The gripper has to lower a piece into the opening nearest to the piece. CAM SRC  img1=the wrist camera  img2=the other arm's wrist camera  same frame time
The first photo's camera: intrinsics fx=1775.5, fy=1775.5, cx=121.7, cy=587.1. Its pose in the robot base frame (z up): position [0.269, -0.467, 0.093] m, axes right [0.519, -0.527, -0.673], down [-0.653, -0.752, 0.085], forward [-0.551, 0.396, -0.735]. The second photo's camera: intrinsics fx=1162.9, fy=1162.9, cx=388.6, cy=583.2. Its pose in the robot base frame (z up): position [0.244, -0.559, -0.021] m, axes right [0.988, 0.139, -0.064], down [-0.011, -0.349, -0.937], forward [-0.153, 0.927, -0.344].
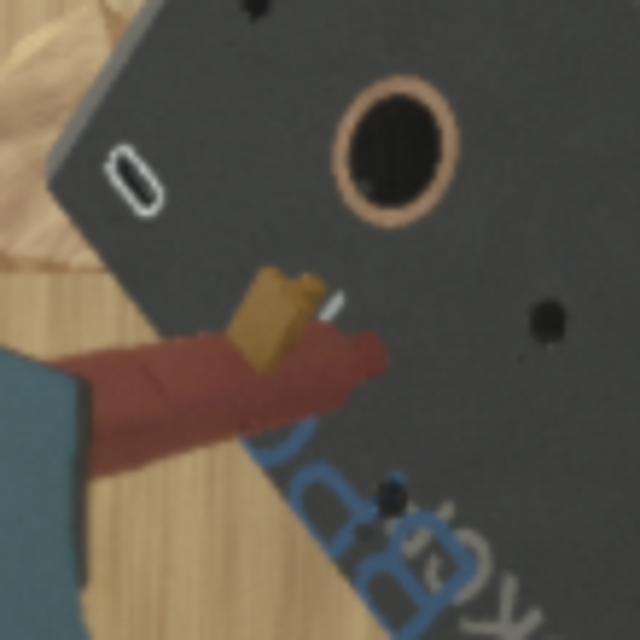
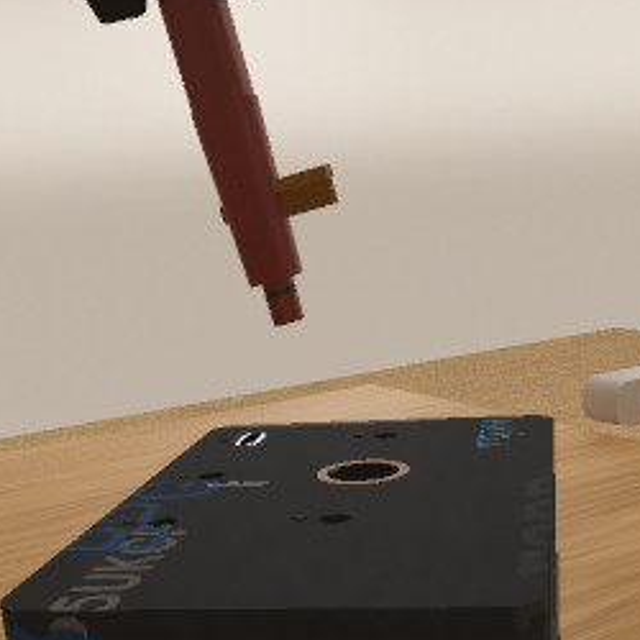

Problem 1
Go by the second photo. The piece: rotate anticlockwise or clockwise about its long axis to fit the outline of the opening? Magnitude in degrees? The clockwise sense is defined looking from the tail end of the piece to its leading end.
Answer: Can't tell exactly from this view: probably between 22° clockwise and 11° anticlockwise. I'd look again from closer, or from another side.

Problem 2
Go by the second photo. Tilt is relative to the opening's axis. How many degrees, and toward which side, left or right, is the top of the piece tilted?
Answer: 12 degrees, left

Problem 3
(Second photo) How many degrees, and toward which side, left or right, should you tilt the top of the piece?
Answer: 12 degrees, right

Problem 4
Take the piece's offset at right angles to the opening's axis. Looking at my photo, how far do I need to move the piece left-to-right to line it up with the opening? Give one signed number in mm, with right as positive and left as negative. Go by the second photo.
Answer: +4 mm

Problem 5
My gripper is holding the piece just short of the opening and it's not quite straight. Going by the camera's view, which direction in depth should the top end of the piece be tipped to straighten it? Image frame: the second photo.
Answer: Toward the camera

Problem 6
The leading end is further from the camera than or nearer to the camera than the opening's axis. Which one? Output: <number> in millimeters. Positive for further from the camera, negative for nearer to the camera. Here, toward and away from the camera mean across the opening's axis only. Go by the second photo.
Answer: 0
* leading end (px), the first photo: (370, 355)
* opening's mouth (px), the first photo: (547, 322)
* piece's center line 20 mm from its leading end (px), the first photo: (209, 390)
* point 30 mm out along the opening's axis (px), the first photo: (379, 314)
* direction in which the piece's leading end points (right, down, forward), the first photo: [0.76, -0.23, 0.61]
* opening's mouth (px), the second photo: (334, 518)
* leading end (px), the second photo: (289, 322)
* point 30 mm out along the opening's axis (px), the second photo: (317, 311)
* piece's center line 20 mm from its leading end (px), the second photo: (245, 174)
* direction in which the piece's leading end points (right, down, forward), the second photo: [0.27, 0.91, 0.32]
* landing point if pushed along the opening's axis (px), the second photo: (308, 521)
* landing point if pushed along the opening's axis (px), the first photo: (531, 358)
